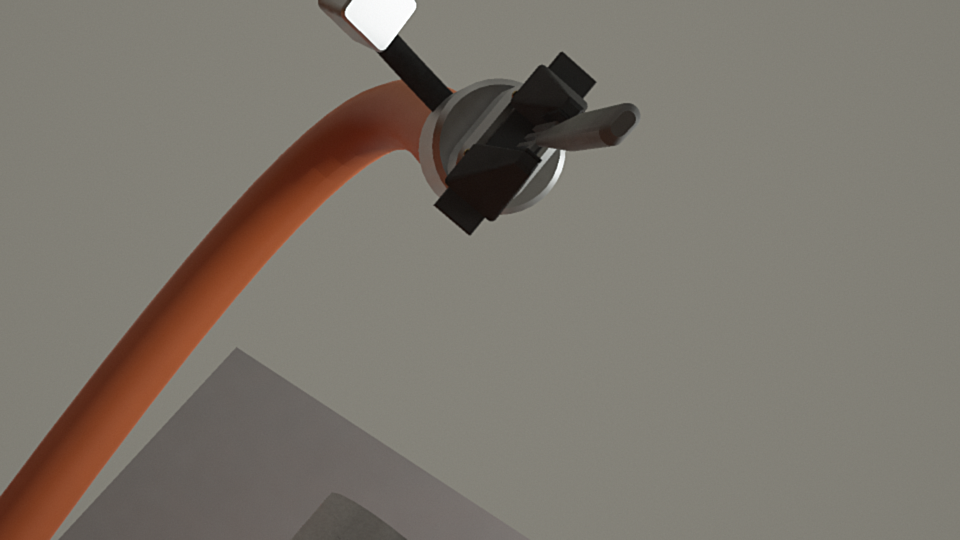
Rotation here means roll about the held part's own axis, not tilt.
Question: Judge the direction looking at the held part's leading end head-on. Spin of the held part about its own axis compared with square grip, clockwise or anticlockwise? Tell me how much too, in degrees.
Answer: clockwise, 4°
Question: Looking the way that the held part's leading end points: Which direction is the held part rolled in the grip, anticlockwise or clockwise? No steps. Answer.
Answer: anticlockwise
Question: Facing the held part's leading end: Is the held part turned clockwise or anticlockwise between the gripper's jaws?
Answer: clockwise
